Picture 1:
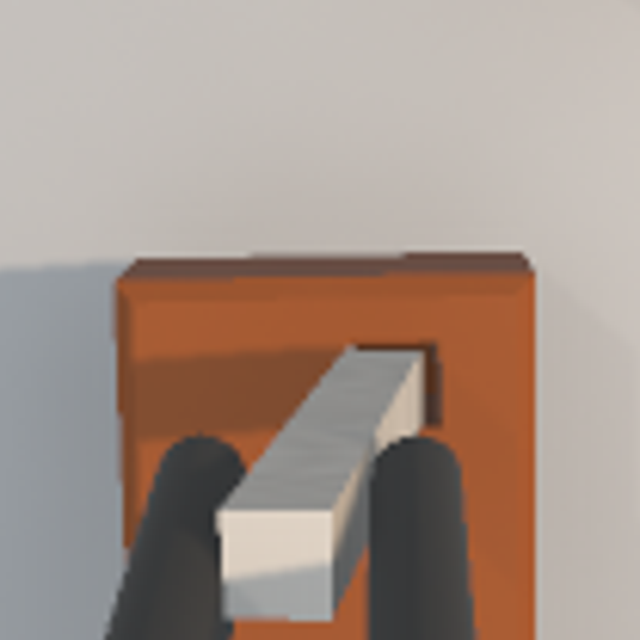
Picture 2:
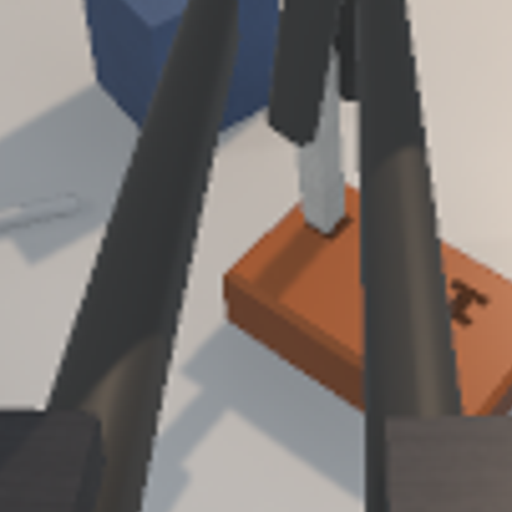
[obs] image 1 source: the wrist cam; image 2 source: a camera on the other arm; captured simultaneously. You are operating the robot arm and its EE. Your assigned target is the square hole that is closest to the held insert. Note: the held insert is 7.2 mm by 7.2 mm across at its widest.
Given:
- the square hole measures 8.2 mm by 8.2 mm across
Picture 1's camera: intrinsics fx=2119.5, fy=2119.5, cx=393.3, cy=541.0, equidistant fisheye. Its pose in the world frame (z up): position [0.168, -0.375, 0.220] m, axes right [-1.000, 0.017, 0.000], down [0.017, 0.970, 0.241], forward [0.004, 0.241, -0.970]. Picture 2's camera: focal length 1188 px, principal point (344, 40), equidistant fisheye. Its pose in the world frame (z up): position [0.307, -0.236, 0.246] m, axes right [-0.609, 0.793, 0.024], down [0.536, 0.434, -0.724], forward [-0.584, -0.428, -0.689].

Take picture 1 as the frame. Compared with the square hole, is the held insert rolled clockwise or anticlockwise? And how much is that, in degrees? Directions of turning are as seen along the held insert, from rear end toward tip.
1 deg clockwise

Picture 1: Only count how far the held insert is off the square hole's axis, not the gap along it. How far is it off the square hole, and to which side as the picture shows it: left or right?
1.2 mm to the left

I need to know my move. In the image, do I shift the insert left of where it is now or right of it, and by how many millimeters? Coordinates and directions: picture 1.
Right of it, 1.2 mm

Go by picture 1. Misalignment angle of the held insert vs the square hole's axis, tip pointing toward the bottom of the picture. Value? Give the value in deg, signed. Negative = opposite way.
0

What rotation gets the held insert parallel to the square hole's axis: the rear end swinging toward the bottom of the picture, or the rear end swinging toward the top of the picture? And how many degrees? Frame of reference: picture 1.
0 deg

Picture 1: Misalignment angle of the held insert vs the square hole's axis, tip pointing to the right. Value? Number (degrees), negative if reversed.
+6

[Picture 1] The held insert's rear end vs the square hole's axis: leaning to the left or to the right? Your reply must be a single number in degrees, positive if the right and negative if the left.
-6

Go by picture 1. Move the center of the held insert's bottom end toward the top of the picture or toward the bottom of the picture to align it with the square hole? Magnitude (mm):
0.4 mm down

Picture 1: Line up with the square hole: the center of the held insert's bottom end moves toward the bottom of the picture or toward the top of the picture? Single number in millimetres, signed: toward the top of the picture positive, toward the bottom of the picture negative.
-0.4
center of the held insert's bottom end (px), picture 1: (383, 387)
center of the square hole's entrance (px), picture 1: (396, 386)
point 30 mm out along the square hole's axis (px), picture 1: (396, 448)
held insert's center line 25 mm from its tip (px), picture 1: (352, 439)
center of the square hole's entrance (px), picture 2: (329, 221)
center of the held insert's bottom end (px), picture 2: (324, 215)
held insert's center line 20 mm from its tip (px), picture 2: (320, 166)
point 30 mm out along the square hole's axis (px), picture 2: (331, 138)
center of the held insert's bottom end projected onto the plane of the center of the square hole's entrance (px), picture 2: (324, 223)
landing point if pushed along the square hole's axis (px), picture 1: (383, 381)
